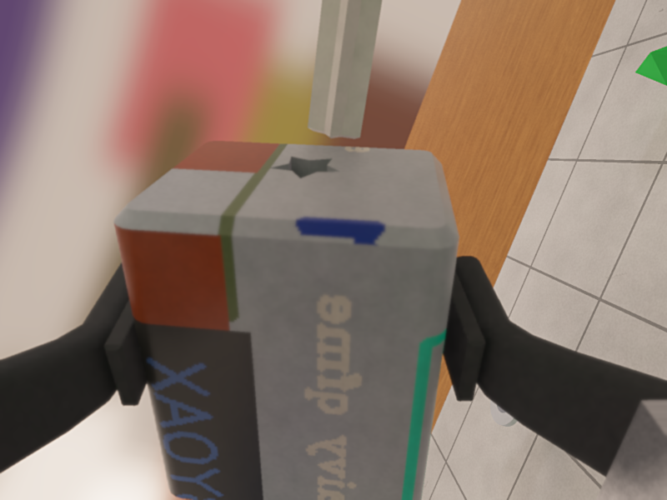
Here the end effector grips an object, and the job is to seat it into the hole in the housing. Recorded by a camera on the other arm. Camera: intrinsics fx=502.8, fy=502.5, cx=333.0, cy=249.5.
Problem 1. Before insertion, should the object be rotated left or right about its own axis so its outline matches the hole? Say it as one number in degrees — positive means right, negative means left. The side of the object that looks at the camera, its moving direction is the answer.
5

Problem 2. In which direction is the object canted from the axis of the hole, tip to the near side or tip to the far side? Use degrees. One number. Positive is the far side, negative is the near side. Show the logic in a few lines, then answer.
If it were straight, the object would be seen about 76° from end-on
It's seen about 75° from end-on
Its rear end leans 76 - 75 = 1° to the near side, so its tip points to the far side
Answer: 1

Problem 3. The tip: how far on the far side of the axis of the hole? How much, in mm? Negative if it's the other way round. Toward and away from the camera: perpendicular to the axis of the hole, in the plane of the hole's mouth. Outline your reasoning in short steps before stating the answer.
Tip at (335, 133), hole at (306, 166)
Gap along the axis ≈ 0.6 mm
Pushed straight in, it lands at (334, 136)
Its miss has a component of 29.8 px to the far side
Scale that way ≈ 1.72 px/mm
Offset = 29.8 / 1.72 = 17.3 mm
Answer: 17.3

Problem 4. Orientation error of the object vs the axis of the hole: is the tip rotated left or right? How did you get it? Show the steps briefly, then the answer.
Tip at (335, 133)
10 mm back along its center line: (343, 75)
If it were straight, that would be at (335, 74)
The difference has a component of 7.1 px right
At about 5.87 px/mm, that's 7.1 / 5.87 = 1.2 mm
Its rear end leans asin(1.2 / 10) = 7° that way, so its tip points left
Answer: Left
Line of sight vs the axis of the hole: 72°
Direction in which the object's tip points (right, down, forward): [-0.14, 0.88, 0.46]
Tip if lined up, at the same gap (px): (306, 162)
